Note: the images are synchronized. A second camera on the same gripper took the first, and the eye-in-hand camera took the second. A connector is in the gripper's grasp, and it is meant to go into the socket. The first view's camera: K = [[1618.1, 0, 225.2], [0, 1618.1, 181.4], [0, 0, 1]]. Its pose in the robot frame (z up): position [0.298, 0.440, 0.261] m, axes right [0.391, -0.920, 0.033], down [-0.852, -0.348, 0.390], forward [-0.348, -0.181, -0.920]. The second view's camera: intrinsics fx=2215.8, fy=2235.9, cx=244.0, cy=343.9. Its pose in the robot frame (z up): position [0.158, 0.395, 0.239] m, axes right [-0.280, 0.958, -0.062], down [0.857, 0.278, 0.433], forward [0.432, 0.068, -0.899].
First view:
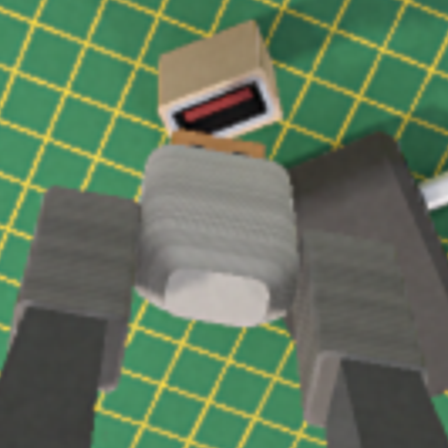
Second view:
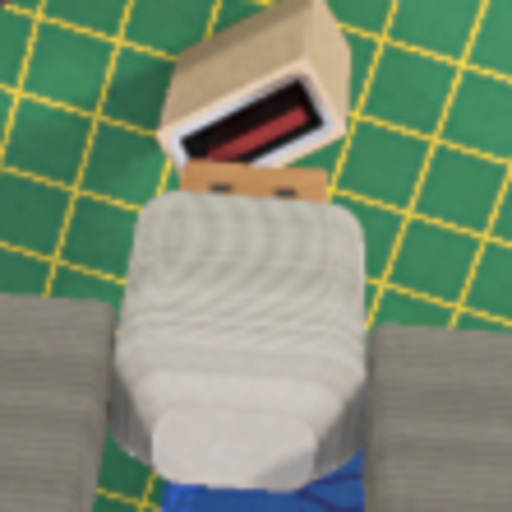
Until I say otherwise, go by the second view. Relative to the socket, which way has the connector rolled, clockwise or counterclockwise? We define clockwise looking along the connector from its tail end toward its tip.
Clockwise
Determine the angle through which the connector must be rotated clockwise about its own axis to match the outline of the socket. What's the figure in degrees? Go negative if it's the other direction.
-32
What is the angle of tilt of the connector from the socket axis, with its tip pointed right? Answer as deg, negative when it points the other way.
-2
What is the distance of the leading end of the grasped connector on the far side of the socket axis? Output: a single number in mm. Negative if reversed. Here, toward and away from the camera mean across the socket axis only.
0
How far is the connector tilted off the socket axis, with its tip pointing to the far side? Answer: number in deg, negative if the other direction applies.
-1
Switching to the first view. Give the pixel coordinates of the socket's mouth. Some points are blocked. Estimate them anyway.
(220, 112)
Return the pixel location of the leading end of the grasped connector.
(215, 151)
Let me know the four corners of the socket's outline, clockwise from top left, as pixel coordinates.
(170, 113), (256, 79), (269, 112), (184, 145)
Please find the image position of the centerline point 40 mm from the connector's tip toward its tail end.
(216, 282)
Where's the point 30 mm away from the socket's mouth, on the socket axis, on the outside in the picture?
(227, 200)
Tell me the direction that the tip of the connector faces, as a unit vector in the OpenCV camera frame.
[-0.01, -0.37, 0.93]
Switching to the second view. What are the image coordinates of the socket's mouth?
(251, 132)
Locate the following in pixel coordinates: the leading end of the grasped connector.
(253, 188)
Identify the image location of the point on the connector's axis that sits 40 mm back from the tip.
(235, 422)
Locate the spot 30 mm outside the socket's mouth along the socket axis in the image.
(228, 268)
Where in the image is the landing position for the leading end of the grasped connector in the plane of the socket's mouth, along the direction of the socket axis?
(262, 130)
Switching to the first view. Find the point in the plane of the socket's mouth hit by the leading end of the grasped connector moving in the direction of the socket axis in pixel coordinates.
(212, 113)
